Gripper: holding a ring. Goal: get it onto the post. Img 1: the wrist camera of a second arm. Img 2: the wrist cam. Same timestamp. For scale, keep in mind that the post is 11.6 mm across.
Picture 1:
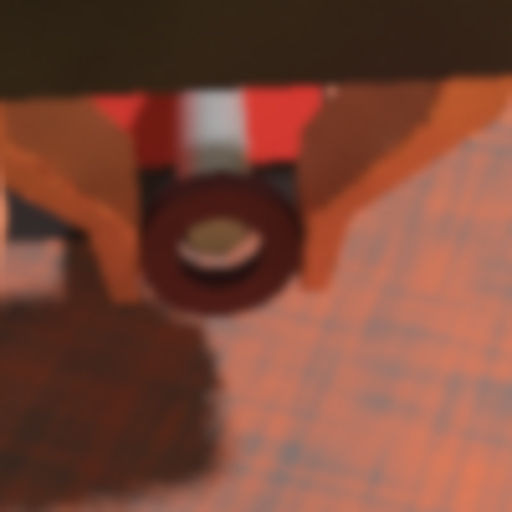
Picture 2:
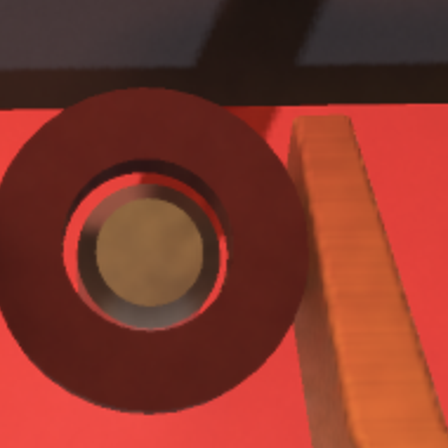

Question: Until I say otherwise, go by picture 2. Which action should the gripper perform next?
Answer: It's lined up and straight, so push it straight on.
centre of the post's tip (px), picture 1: (216, 233)
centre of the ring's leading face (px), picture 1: (218, 233)
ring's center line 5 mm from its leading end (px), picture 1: (220, 254)
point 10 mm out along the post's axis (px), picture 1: (218, 277)
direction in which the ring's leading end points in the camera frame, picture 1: [-0.11, -0.47, 0.88]
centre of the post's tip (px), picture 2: (149, 251)
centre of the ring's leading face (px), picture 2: (145, 253)
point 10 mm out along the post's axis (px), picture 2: (156, 229)
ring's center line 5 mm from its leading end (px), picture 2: (147, 243)
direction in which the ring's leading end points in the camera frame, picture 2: [0.01, 0.35, 0.94]
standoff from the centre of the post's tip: 0.000 m
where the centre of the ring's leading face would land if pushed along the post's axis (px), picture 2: (144, 254)
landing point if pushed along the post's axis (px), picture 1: (218, 232)
